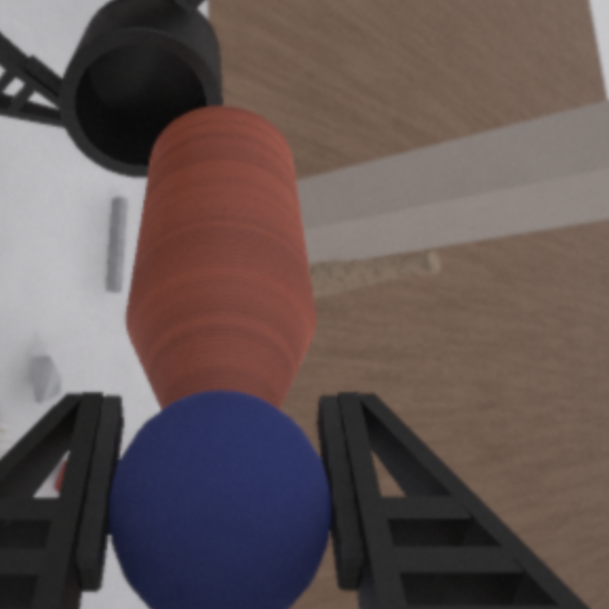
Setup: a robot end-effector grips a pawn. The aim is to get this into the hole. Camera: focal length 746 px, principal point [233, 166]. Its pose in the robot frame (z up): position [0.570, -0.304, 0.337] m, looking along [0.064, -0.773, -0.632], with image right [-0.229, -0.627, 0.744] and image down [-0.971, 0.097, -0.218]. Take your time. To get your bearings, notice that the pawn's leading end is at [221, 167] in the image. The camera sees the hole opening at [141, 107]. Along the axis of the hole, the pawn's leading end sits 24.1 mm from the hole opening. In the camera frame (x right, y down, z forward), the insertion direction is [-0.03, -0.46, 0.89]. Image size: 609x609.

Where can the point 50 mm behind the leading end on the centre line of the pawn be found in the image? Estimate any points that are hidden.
[220, 452]
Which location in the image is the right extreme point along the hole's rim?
[206, 113]
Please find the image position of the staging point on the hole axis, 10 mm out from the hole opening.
[136, 131]
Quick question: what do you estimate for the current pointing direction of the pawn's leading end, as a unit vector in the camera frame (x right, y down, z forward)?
[-0.01, -0.53, 0.85]
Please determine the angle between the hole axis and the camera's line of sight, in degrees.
23.6°
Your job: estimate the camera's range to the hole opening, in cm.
13.4 cm
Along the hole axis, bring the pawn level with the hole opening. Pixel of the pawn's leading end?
[219, 105]
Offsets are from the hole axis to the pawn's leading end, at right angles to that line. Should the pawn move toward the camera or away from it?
away
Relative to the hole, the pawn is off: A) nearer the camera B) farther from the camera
A
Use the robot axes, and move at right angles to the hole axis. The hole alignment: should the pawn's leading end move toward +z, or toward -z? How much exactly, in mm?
-z, 10.3 mm
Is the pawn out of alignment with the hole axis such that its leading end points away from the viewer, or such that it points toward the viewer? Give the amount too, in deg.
Toward, 4.4°
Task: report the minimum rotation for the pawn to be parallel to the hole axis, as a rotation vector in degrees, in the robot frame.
[2, 3, -3]
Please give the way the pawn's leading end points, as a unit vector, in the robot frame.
[0.57, -0.70, -0.43]
